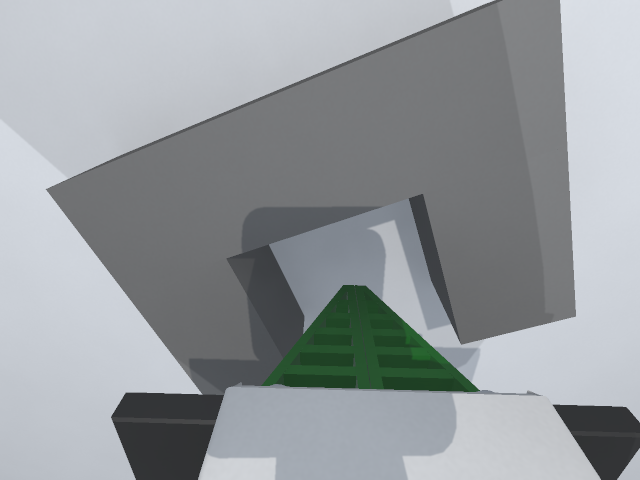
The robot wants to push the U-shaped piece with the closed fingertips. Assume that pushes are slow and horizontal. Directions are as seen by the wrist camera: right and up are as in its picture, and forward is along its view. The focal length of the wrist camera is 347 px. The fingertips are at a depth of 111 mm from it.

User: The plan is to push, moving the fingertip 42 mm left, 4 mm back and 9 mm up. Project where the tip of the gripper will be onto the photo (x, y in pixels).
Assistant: (219, 265)

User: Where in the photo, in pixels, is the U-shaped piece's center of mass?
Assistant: (324, 212)

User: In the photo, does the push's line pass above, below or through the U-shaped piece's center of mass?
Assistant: Below it

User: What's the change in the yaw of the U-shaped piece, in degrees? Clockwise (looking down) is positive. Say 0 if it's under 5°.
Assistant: 21

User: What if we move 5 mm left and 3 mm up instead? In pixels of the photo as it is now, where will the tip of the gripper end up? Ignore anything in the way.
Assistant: (336, 282)

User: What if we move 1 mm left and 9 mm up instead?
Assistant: (350, 264)
